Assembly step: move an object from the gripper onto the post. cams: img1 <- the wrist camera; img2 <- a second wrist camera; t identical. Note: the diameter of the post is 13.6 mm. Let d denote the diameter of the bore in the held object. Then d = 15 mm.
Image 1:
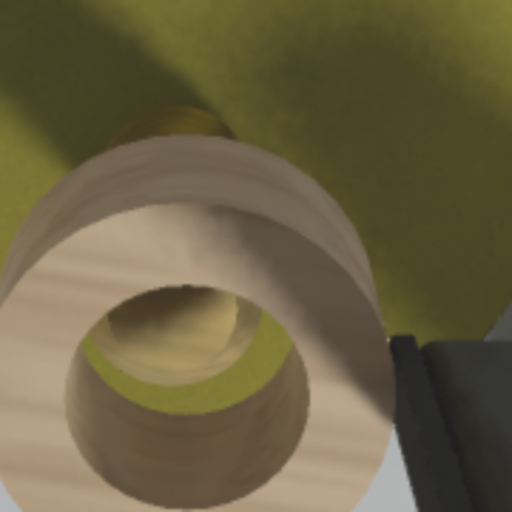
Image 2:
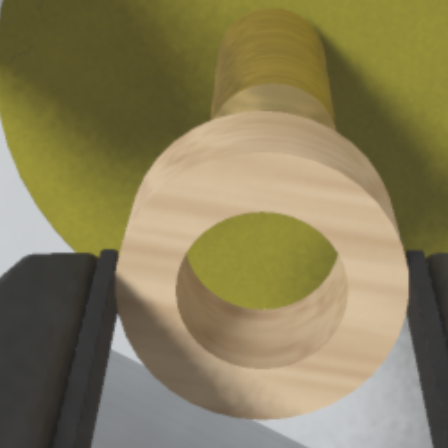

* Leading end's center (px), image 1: [186, 312]
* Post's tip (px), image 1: [172, 309]
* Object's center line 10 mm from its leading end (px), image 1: [187, 380]
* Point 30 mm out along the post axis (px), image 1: [168, 500]
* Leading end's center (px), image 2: [262, 239]
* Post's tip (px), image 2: [272, 153]
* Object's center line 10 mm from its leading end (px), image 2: [262, 281]
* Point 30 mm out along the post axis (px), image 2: [275, 287]
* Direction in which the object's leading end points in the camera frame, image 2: [0.00, -0.42, 0.91]
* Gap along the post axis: 11.6 mm
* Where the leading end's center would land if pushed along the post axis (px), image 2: [262, 192]
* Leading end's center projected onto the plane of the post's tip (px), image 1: [186, 254]
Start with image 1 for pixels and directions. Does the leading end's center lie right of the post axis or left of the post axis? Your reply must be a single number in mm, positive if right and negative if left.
1.0
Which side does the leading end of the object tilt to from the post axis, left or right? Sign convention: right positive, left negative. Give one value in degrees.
0
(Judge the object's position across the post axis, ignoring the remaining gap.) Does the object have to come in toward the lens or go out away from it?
out
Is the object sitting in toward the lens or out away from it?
in
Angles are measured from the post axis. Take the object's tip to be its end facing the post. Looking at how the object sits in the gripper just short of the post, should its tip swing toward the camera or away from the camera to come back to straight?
Its tip should swing 3° away from the camera.
